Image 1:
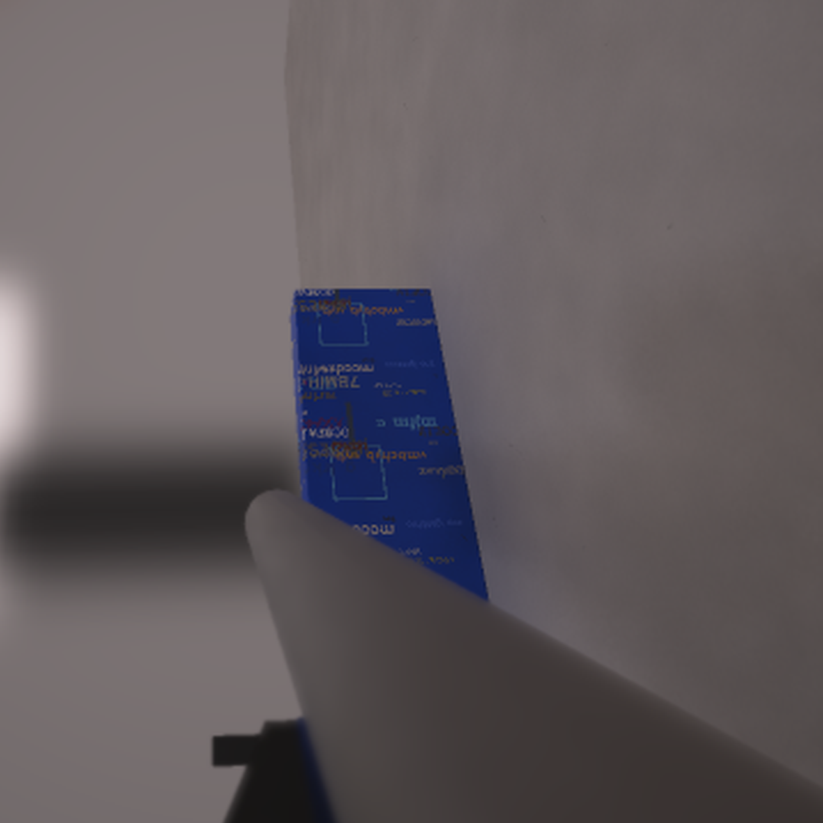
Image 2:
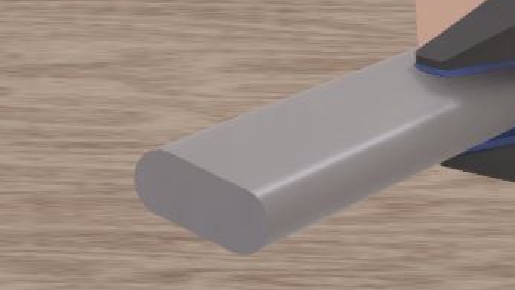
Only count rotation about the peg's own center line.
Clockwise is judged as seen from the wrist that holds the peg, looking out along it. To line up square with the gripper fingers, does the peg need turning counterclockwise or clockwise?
Clockwise
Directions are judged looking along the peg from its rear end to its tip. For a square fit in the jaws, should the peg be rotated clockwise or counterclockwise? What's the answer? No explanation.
Clockwise
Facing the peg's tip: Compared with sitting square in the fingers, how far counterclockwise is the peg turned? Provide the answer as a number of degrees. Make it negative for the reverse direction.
-17
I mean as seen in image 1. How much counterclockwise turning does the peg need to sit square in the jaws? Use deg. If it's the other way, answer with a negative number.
-17
